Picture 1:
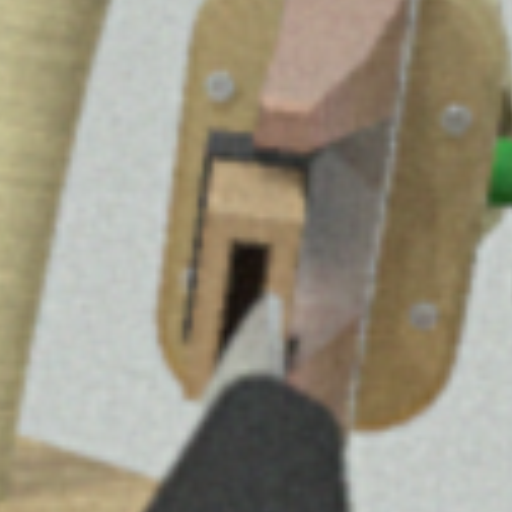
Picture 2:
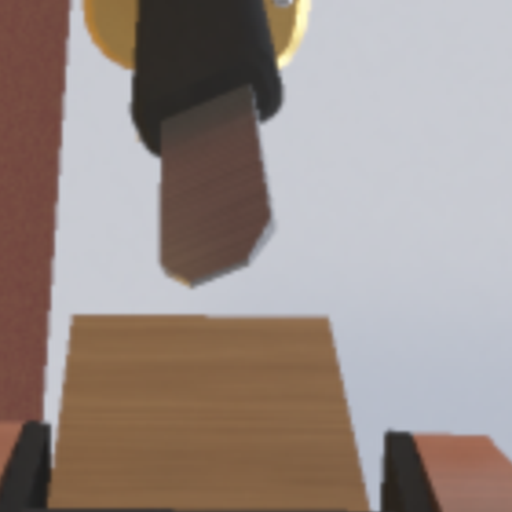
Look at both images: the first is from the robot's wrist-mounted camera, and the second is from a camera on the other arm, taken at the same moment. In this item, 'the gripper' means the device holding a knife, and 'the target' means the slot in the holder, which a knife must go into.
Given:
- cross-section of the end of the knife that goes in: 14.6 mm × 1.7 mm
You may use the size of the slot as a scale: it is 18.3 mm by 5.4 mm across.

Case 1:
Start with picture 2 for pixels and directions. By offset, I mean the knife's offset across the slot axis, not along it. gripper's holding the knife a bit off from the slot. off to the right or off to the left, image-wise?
to the right
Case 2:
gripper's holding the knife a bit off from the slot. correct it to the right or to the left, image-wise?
to the left
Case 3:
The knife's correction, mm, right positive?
-2.8 mm
